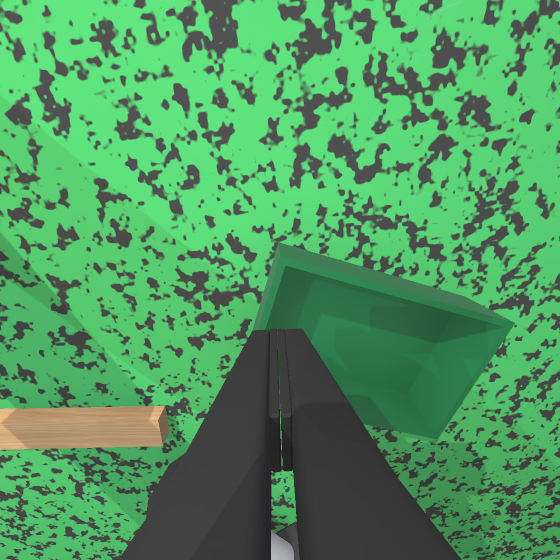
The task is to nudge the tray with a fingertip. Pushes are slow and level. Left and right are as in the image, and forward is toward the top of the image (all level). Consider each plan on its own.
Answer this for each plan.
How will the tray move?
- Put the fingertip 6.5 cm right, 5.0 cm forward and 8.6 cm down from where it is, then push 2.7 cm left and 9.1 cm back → It slides, and turns counterclockwise by about 25° (seen from above).
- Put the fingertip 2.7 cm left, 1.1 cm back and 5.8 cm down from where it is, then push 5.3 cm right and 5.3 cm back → It slides, and turns counterclockwise by about 25° (seen from above).
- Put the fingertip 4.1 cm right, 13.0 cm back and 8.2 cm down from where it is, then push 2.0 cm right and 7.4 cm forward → It slides, and turns counterclockwise by about 20° (seen from above).
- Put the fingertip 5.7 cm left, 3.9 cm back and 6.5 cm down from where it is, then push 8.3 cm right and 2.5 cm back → It slides, and turns counterclockwise by about 20° (seen from above).
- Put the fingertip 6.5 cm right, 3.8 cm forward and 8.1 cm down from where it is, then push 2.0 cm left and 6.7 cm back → It slides, and turns counterclockwise by about 20° (seen from above).
